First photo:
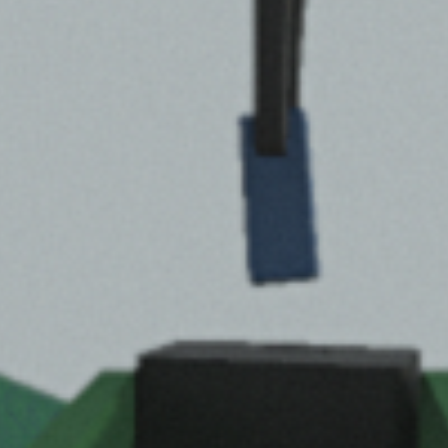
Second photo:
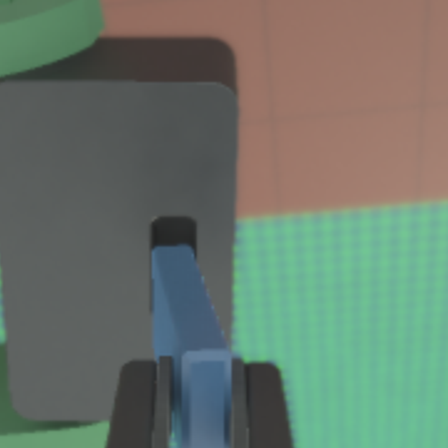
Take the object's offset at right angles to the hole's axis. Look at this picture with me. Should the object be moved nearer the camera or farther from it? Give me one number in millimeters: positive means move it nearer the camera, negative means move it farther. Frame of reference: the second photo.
-1.7 mm
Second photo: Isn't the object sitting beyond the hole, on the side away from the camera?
No
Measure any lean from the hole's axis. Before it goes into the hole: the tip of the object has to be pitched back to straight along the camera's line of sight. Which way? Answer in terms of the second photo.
Toward the lens
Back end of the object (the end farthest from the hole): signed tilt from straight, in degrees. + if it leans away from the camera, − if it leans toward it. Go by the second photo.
-7°
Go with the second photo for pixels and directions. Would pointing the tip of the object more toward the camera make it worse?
No
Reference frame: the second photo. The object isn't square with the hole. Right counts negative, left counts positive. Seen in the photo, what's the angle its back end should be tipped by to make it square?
7°
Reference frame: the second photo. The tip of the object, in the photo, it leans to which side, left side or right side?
left
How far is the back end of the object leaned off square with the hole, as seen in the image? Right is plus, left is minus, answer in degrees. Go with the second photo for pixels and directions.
7°
